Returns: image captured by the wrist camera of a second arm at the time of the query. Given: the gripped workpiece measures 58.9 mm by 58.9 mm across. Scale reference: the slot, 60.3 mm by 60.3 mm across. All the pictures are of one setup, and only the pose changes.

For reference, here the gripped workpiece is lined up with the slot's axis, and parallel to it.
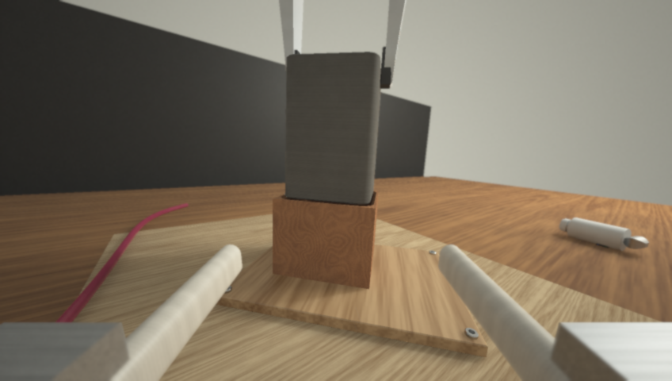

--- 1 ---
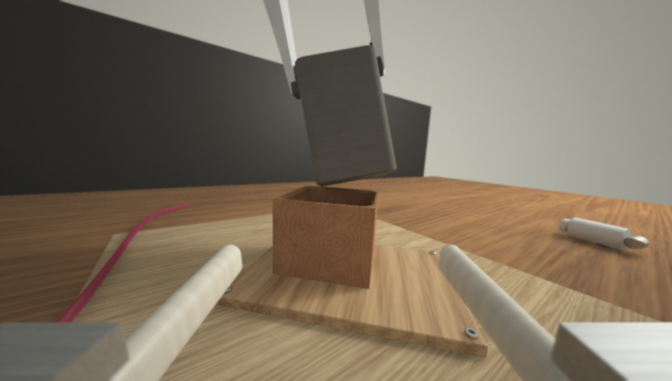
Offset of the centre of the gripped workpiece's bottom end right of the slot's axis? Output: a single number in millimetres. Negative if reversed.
15.9

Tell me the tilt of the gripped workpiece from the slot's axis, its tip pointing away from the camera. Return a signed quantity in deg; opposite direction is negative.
-10

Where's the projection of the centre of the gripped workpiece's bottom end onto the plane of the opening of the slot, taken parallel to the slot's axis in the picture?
[353, 192]

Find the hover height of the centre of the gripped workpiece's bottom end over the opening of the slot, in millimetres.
10.8

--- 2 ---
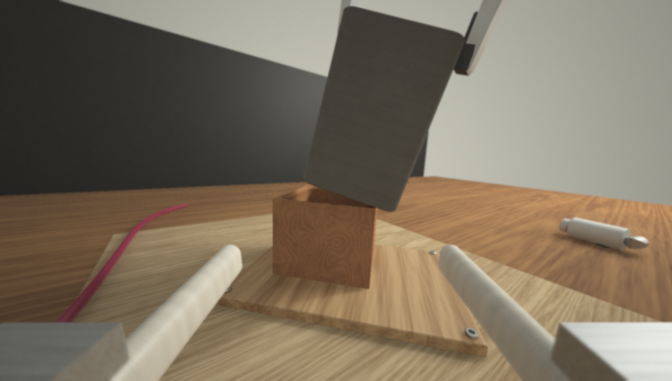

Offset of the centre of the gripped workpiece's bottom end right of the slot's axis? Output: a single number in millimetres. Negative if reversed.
14.8

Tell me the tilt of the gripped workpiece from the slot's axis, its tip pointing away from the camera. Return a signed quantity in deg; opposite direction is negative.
11

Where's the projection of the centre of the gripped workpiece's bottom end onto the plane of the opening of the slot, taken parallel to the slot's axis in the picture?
[353, 199]

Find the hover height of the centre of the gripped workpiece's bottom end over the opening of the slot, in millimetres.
10.7

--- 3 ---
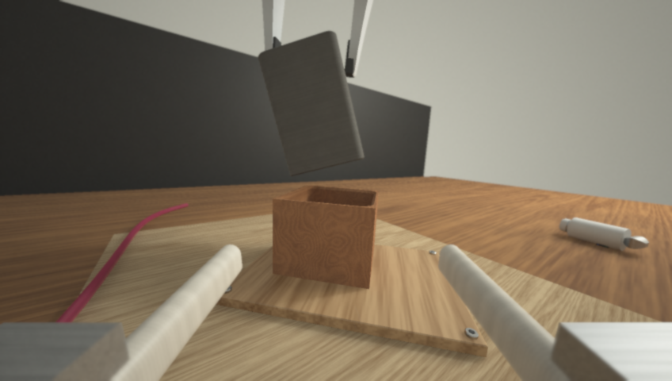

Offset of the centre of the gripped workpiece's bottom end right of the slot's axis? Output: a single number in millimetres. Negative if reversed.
-3.3

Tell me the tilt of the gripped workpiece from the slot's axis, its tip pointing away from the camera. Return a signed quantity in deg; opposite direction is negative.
-2

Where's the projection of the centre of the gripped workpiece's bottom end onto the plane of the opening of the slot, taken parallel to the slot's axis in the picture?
[329, 188]

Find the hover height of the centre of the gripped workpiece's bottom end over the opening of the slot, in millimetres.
20.1

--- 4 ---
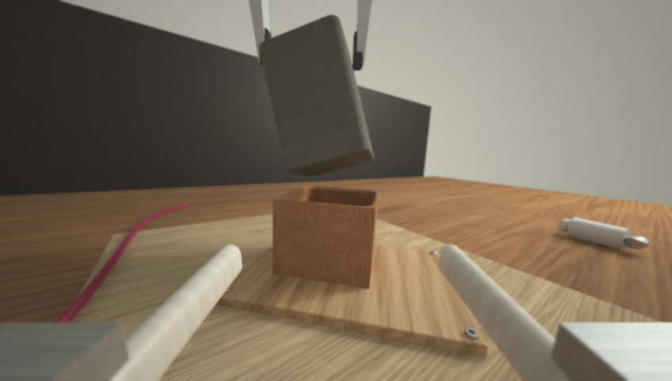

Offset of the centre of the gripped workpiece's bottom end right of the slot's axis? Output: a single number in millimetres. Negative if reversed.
-0.1

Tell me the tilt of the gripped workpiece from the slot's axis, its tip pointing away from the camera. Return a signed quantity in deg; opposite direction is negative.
-12

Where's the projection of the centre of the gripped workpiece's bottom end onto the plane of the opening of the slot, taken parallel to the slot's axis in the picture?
[333, 194]

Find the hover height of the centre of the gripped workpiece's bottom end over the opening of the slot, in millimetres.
21.8

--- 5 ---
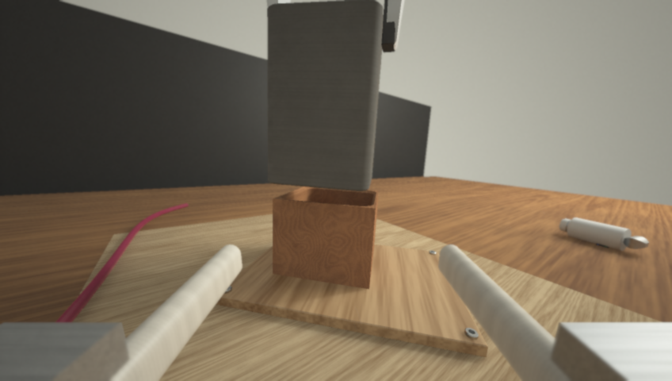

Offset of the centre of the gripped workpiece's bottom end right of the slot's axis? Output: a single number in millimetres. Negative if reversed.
-5.8

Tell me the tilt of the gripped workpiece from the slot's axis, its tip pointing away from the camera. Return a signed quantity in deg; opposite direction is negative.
1

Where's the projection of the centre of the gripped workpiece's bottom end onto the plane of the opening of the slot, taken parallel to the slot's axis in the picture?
[325, 200]

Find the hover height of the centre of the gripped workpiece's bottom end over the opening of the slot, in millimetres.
13.3
